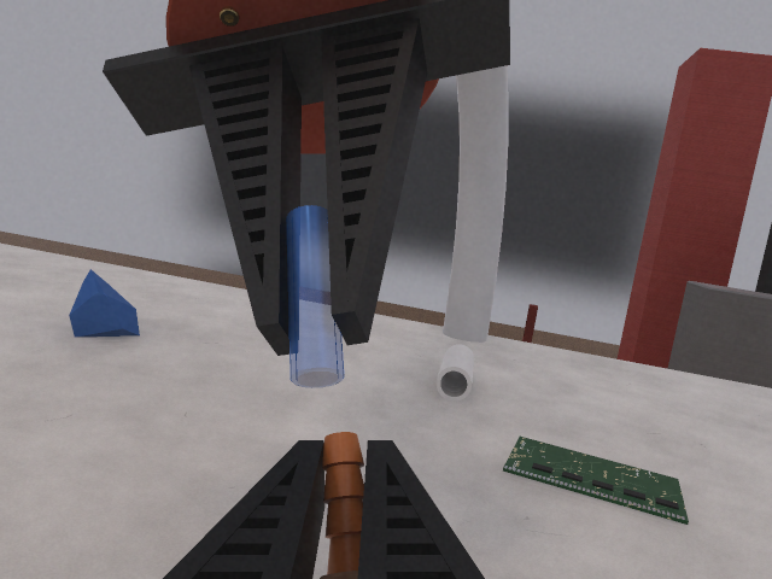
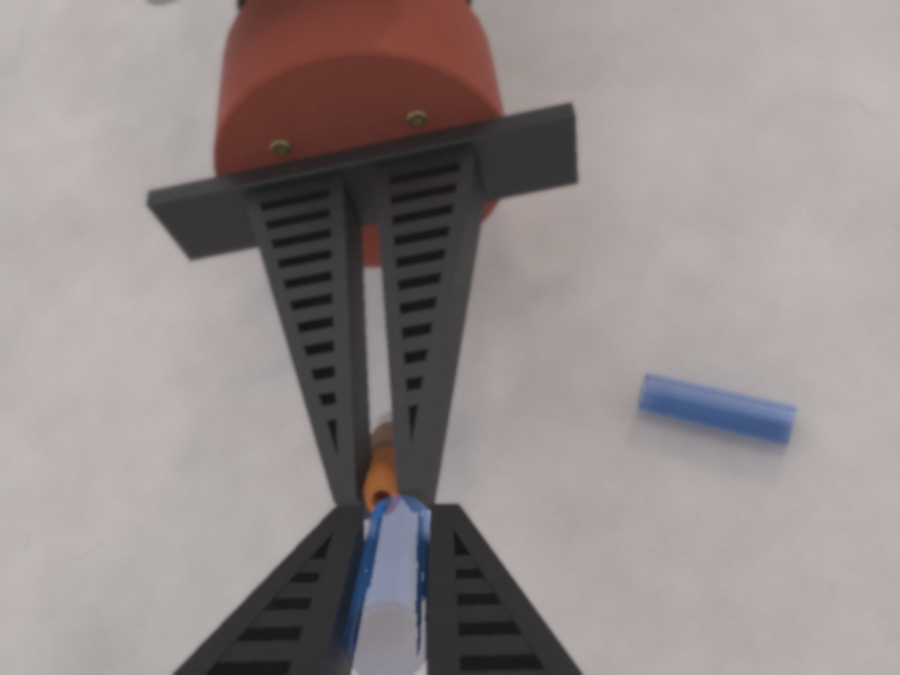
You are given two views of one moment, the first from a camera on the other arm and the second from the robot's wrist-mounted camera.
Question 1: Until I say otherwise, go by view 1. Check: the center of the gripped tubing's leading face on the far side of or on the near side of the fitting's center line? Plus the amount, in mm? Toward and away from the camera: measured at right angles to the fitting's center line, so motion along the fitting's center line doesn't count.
Far side, 1 mm
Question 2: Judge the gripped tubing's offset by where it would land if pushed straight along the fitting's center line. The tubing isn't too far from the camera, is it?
Yes, it is.
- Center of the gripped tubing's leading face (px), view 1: (317, 379)
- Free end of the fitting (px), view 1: (341, 436)
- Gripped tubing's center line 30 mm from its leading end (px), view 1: (311, 249)
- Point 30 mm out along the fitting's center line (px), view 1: (331, 294)
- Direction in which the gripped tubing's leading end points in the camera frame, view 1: [0.10, 0.87, -0.48]
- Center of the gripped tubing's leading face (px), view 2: (400, 524)
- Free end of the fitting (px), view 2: (381, 500)
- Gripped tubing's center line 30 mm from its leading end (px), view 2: (390, 610)
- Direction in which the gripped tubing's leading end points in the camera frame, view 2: [-0.03, -0.12, 0.99]
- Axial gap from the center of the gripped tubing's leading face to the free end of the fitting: 12 mm
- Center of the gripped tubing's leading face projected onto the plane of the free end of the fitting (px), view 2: (402, 500)
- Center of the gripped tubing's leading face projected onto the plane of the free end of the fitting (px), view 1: (320, 439)
